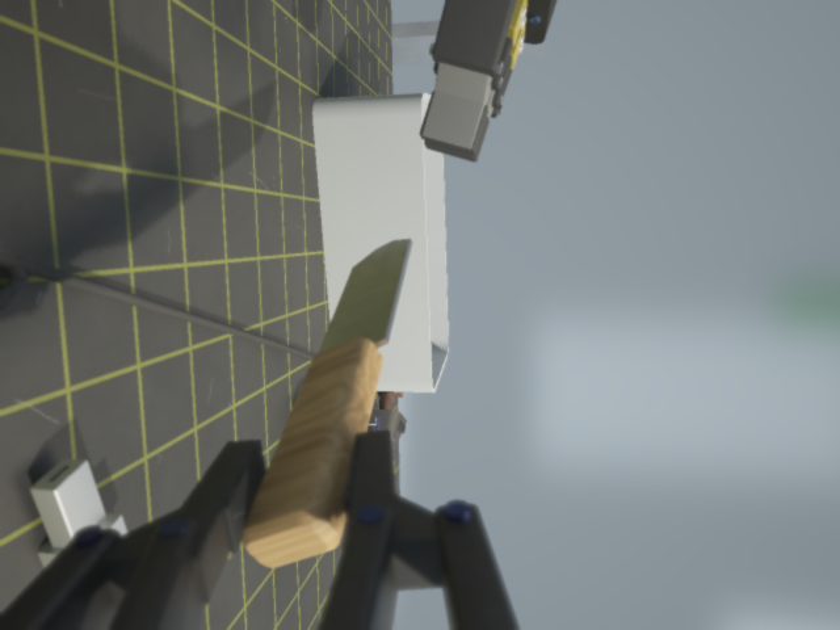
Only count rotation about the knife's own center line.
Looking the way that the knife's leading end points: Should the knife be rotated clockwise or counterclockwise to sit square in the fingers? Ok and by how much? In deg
clockwise, 27 degrees

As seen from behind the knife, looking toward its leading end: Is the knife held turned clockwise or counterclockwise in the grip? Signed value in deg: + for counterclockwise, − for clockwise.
27

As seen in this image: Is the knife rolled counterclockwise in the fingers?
yes

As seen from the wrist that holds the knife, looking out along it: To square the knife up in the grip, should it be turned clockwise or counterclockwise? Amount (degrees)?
clockwise, 27 degrees
